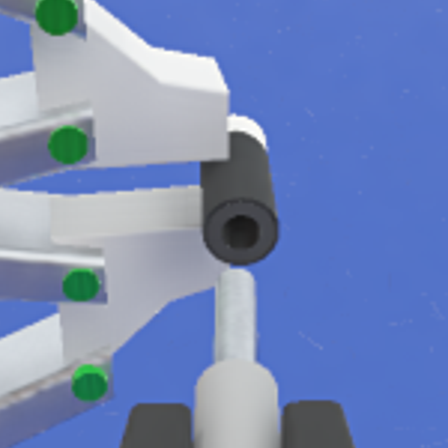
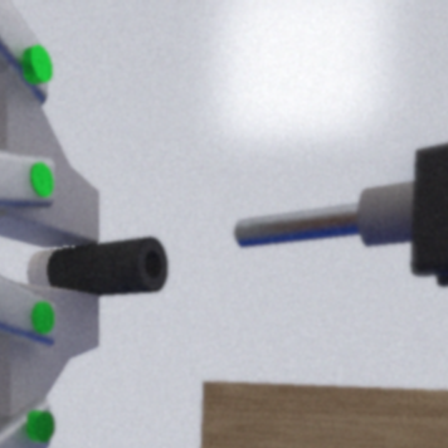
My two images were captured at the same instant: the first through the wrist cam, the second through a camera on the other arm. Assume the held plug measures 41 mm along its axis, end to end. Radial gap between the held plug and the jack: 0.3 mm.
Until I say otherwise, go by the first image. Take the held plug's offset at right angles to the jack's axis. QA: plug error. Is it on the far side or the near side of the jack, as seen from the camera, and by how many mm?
Near side, 2.9 mm
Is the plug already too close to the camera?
Yes
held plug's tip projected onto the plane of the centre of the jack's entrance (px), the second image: (148, 245)
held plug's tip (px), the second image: (238, 234)
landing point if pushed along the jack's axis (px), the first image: (229, 210)
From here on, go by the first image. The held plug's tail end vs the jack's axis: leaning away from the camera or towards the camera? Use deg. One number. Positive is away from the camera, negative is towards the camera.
0
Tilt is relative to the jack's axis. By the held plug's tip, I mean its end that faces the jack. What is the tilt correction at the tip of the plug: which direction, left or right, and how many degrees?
Left, 2°
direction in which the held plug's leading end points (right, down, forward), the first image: [-0.02, -0.49, 0.87]
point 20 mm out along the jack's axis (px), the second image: (270, 253)
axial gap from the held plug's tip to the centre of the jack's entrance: 15.6 mm
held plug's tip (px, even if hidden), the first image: (235, 282)
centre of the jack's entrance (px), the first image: (241, 232)
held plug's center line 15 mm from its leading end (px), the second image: (342, 220)
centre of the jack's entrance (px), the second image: (153, 264)
